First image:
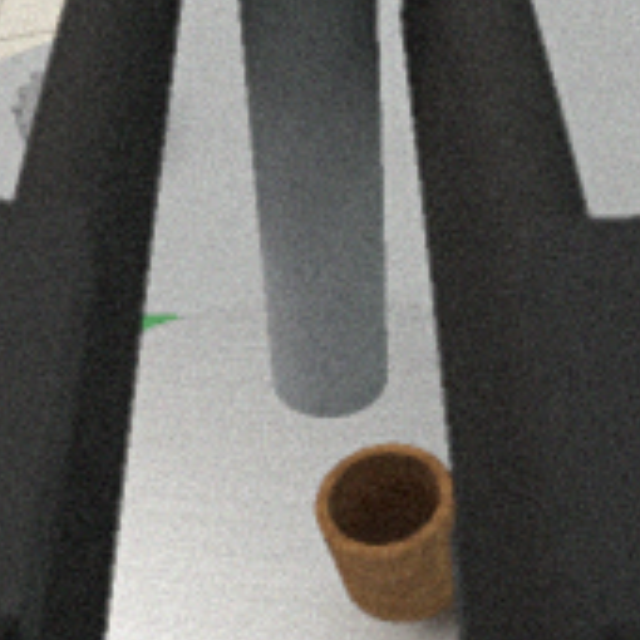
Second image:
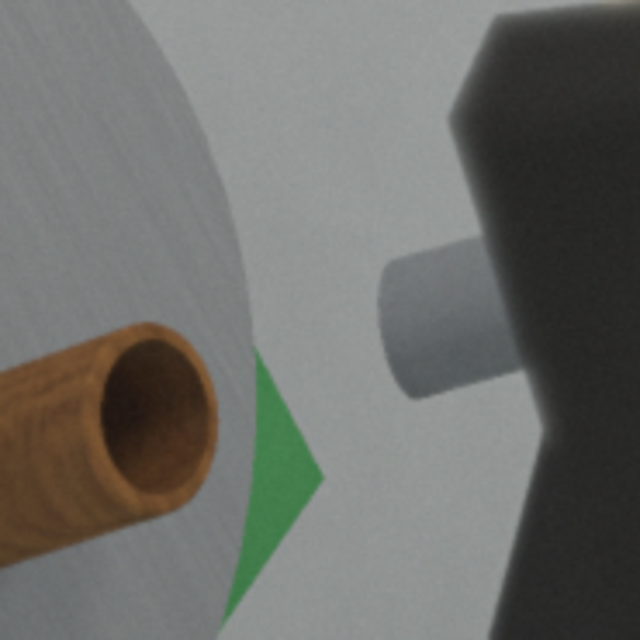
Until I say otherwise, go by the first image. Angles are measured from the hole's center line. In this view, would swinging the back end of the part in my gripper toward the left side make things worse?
No
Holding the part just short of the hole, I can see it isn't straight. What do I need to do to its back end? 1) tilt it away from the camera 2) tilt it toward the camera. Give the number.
2
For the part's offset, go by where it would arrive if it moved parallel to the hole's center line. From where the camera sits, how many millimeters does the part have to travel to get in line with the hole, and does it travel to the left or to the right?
1.5 mm, to the right
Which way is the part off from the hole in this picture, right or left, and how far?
Left, 1.5 mm
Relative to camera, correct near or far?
Far
